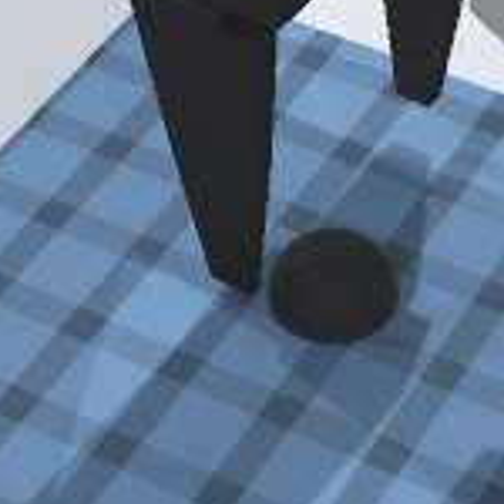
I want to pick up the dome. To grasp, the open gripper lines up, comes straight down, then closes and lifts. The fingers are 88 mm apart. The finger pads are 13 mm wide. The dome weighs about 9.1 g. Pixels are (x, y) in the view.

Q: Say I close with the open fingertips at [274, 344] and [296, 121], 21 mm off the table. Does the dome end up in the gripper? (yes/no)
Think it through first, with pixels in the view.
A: Way in: clear.
Between the pads: nothing. They close 3 mm short of it.
Answer: no
